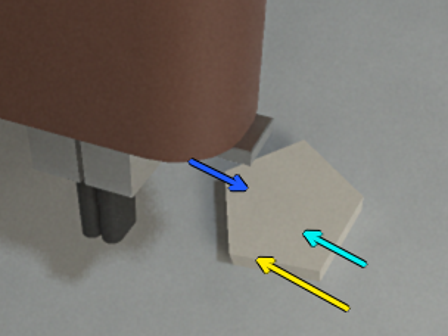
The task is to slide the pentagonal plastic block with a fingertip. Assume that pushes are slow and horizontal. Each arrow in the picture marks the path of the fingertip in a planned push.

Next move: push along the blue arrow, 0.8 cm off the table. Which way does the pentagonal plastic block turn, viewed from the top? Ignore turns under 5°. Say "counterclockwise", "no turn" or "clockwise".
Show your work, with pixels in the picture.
The push goes from (191, 161) to (244, 187).
In the picture, it goes mostly right.
The center of mass is at (289, 211).
The push's line passes through the center of mass.
Pushing right, through the center of mass, slides it with almost no turn.
Answer: no turn
